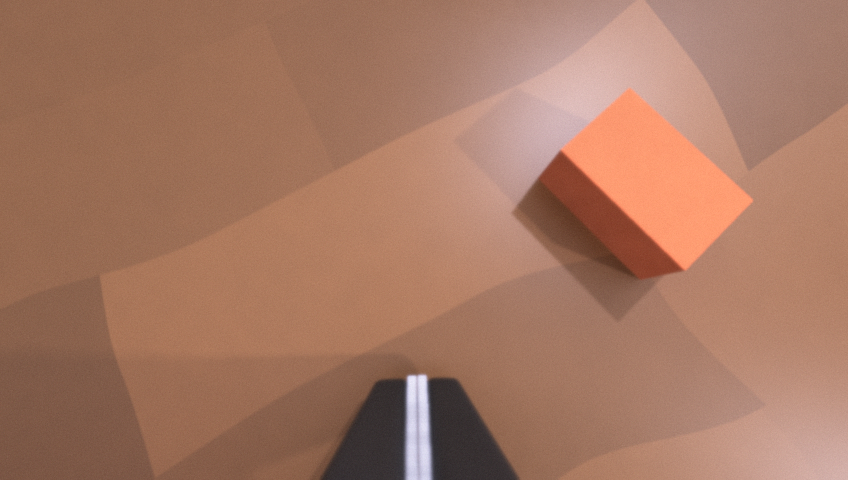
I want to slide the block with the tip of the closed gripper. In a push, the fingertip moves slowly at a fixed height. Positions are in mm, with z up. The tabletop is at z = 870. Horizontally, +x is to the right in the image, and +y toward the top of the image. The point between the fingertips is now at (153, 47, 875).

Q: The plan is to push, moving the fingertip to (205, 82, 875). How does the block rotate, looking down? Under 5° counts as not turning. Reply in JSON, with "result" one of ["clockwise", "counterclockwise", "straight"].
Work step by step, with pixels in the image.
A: The push goes from (417, 392) to (651, 224).
In the image, it goes mostly right.
The center of mass is at (635, 188). Projected to the push's height, it's at (627, 192).
The push's line passes below the center of mass.
Pushing right, below the center of mass, turns it counterclockwise.
Answer: {"result": "counterclockwise"}
